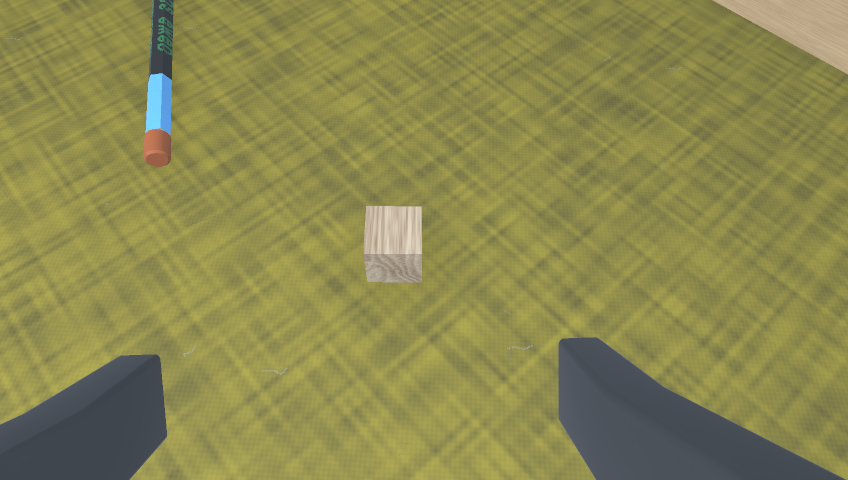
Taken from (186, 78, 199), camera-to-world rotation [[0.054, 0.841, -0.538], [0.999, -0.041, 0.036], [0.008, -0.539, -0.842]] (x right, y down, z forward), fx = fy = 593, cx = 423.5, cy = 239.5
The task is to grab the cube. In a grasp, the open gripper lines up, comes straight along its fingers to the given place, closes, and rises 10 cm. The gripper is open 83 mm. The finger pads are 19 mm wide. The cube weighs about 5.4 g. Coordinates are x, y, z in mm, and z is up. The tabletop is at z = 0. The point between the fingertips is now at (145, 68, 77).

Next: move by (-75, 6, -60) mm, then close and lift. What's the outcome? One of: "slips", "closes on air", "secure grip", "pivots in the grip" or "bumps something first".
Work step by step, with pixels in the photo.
Open fingertips: (279, 246) and (507, 238)
Their height above the table: 17 mm
Way in: clear.
The fingers overlap it by 8 mm from their tips.
Width at the pads: 20 mm
Once gripped, the pads press on it head-on.
Weight: about 5.4 g
Center of mass: (394, 244)
The pads can hold that.
Answer: secure grip
